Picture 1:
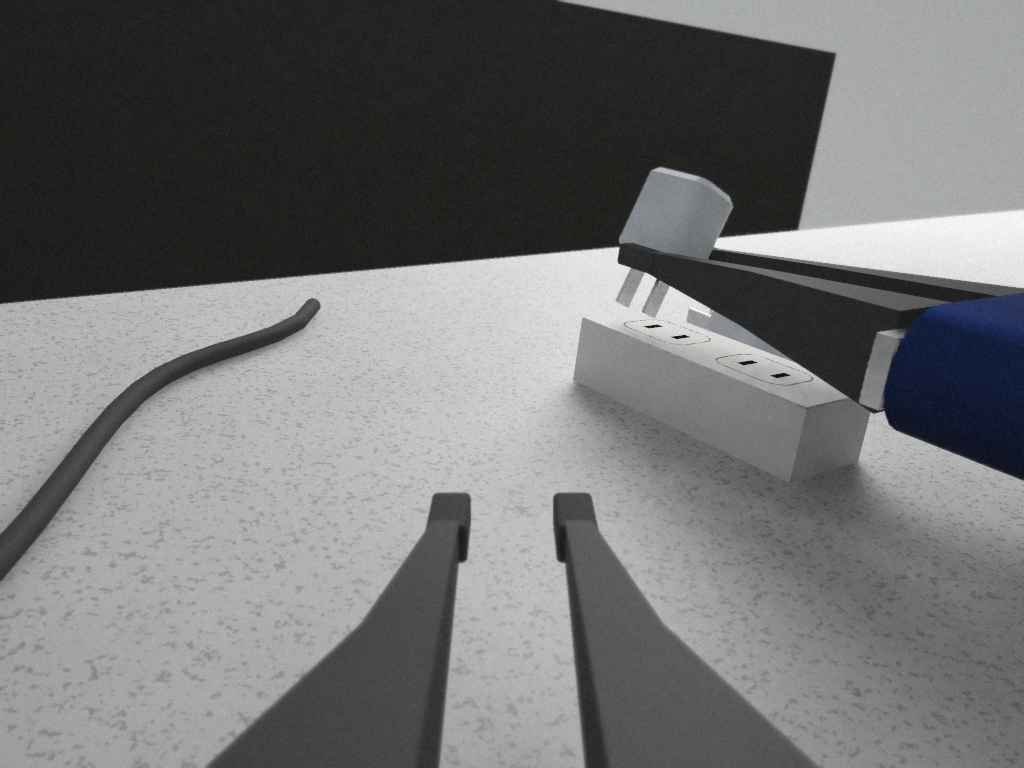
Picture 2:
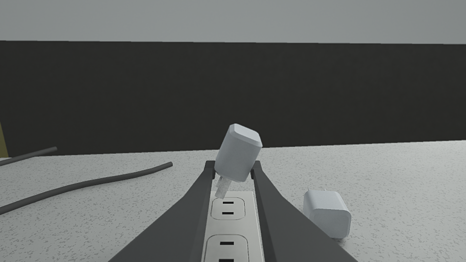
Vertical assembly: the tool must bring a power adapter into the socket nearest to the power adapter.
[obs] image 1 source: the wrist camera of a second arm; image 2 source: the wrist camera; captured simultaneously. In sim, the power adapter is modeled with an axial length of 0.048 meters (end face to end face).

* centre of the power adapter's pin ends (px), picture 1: (634, 309)
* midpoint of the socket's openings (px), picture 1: (666, 331)
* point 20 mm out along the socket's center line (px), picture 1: (676, 274)
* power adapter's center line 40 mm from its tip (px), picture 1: (684, 203)
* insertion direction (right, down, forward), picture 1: [-0.12, 0.94, 0.32]
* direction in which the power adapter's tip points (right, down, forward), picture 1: [-0.42, 0.91, 0.07]
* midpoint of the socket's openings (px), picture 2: (228, 207)
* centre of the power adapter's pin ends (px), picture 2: (219, 192)
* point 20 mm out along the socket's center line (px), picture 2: (228, 180)
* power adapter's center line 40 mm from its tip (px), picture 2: (242, 142)
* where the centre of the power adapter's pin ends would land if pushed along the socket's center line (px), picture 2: (219, 199)
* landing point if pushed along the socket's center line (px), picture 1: (632, 324)
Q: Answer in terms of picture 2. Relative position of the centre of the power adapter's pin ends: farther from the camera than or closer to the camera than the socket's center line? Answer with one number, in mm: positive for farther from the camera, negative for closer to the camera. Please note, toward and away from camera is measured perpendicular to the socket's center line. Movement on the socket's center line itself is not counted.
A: 10.7
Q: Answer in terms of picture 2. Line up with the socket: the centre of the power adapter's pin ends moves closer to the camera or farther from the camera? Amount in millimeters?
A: closer, 10.7 mm
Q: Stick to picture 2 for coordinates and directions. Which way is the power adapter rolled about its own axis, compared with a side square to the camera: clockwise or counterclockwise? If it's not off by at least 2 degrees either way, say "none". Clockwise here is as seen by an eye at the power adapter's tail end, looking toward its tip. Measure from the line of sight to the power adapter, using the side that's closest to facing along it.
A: counterclockwise
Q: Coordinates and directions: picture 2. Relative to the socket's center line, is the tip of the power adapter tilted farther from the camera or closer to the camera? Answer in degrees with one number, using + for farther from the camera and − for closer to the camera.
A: 2
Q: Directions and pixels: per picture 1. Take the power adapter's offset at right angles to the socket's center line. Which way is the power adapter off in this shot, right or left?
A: It's off to the left.
